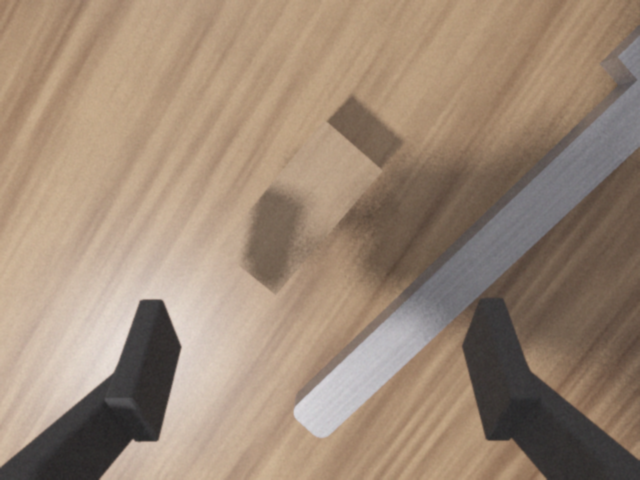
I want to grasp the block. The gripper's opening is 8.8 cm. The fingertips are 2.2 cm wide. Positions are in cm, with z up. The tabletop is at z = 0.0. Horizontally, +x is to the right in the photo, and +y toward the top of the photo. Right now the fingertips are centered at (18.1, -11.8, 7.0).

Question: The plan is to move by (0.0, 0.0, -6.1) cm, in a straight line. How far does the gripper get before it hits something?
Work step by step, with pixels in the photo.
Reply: Path of the gripper's tip: (321, 323) to (321, 274)
Height above the table: 7.0 cm to 0.9 cm
After 5.2 cm, a finger hits the wrench at (426, 297).
Answer: About 5.2 cm

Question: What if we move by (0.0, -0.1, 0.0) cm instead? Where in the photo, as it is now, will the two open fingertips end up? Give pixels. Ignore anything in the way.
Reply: (174, 326) and (469, 325)

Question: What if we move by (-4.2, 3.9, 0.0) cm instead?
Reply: (18, 191) and (328, 189)
